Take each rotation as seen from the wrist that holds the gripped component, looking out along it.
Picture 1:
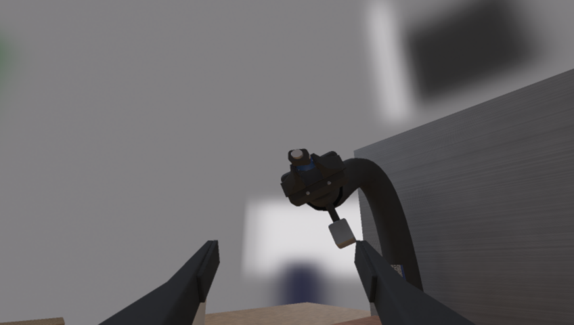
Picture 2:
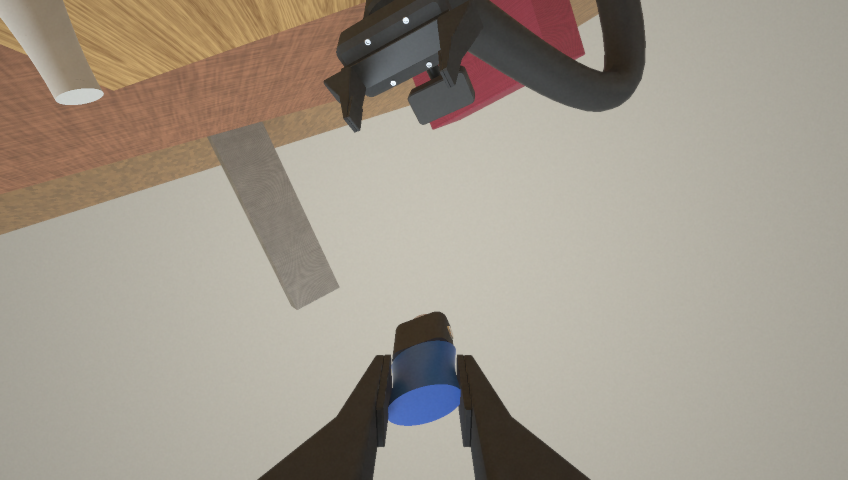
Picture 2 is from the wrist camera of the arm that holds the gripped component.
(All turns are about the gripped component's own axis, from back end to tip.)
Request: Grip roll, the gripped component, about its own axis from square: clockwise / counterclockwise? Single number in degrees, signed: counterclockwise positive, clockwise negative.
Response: +22
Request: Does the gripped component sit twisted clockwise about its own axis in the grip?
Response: no
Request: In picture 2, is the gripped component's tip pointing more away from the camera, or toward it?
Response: away
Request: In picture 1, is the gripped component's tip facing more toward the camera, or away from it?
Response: toward
